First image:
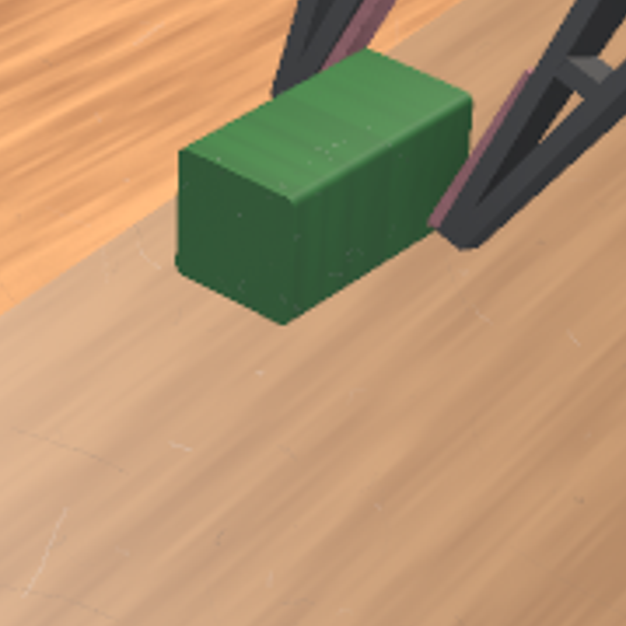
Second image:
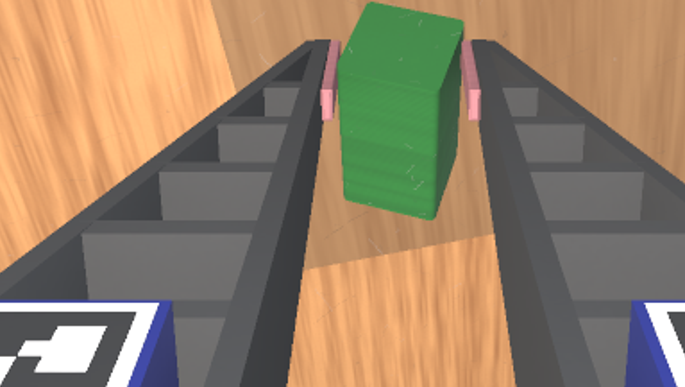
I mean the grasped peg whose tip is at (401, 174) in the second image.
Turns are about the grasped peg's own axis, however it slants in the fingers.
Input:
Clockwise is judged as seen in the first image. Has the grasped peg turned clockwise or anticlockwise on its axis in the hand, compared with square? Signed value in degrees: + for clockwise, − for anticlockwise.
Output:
-16.9

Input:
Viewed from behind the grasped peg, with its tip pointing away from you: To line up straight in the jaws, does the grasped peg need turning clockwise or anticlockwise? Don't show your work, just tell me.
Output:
Anticlockwise

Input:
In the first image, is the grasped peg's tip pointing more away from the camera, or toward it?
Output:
Toward
